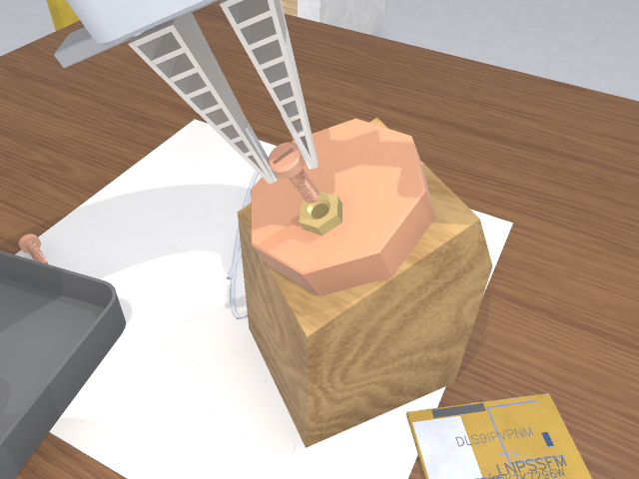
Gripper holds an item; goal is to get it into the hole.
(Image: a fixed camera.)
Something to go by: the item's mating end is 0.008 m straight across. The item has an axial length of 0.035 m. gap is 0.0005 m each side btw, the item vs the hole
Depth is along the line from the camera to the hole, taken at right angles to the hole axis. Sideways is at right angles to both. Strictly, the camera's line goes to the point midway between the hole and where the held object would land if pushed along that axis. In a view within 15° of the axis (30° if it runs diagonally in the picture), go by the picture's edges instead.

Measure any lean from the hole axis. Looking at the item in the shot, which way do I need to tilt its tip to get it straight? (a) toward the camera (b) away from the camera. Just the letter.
a
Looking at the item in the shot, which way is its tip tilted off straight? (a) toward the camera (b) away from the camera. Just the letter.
b
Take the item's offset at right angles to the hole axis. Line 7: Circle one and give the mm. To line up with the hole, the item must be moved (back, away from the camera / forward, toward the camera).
Forward, toward the camera, 2.6 mm
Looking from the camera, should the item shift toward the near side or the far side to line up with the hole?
Near side
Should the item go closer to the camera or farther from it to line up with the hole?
Closer
